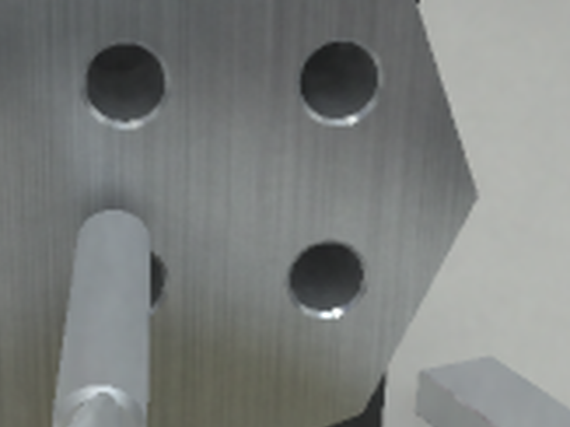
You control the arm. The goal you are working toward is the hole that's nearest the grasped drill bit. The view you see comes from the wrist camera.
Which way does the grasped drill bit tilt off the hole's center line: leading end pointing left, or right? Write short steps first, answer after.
Leading end at [114, 240]
50 mm back along its center line: [101, 399]
If it were straight, that would be at [128, 384]
The difference has a component of 28.1 px left
At about 7.81 px/mm, that's 28.1 / 7.81 = 3.6 mm
Its back end leans asin(3.6 / 50) = 4° that way, so its leading end points right
=> right
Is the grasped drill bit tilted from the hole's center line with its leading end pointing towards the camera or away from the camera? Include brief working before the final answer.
If it were straight, the grasped drill bit would be seen about 22° from end-on
It's seen about 24° from end-on
Its back end leans 24 - 22 = 2° away from the camera, so its leading end points towards the camera
=> towards
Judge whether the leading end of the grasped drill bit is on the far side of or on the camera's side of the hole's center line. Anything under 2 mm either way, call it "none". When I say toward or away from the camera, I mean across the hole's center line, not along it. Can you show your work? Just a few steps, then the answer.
Leading end at [114, 240], hole at [126, 284]
Gap along the axis ≈ 3.8 mm
Pushed straight in, it lands at [113, 232]
Its miss has a component of 52.8 px towards the camera
Scale that way ≈ 5.59 px/mm
Offset = 52.8 / 5.59 = 9.4 mm
=> camera's side
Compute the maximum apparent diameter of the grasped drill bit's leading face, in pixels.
58 px
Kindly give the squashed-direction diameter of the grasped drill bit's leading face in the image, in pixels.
53 px
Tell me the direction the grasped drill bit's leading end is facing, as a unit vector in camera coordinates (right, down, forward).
[-0.01, -0.46, 0.89]
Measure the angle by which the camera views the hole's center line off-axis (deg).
23°
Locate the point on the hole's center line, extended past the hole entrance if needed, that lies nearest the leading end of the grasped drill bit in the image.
[127, 293]
